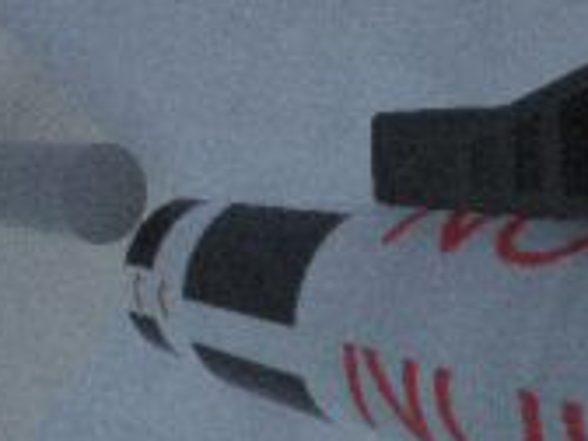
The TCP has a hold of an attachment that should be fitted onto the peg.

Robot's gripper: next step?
Tilt the attachment's back end 4 deg farther from the camera, pivoting on its leading end. Move the attachment 8.2 mm up in the image and 10.4 mm closer to the camera. Then push it straight on.

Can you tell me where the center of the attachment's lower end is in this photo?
(190, 275)

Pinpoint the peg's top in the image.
(104, 193)

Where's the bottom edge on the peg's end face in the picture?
(96, 244)

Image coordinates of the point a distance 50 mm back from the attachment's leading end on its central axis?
(548, 355)

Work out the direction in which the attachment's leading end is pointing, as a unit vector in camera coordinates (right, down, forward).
[-0.46, -0.05, 0.89]

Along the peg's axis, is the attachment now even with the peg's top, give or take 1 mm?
No

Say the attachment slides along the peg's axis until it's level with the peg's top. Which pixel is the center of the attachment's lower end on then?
(163, 269)
